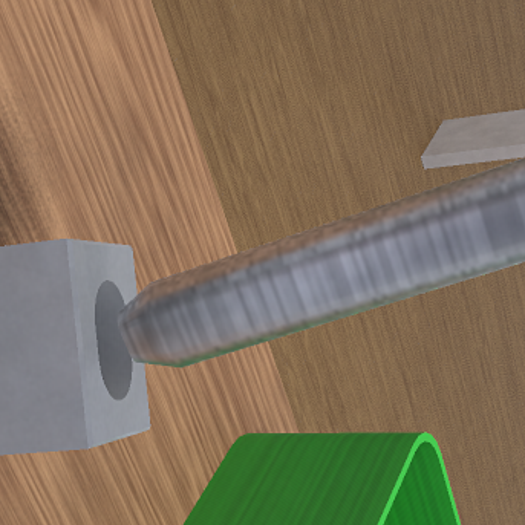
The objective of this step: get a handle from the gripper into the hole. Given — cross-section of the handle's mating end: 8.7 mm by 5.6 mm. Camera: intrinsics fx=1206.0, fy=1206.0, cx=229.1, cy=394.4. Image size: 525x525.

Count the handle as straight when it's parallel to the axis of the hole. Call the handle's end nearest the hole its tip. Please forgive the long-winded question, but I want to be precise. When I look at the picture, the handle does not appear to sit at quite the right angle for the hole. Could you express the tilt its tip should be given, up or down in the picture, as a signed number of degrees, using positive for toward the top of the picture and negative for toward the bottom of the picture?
+11°

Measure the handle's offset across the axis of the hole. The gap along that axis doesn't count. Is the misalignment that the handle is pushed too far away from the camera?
No

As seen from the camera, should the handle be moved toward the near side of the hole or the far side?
far

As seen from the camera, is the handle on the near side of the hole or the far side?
near

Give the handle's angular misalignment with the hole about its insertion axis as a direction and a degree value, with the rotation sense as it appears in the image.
anticlockwise 20 deg

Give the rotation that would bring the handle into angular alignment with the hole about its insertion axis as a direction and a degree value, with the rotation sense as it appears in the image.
clockwise 20 deg

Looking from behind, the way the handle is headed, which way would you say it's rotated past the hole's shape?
Counterclockwise.
